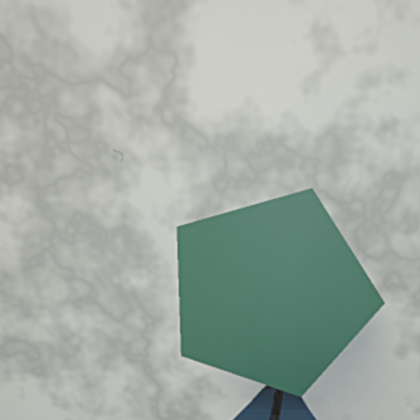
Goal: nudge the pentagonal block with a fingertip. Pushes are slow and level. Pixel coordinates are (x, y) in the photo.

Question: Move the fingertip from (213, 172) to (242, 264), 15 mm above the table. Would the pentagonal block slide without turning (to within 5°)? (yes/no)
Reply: no
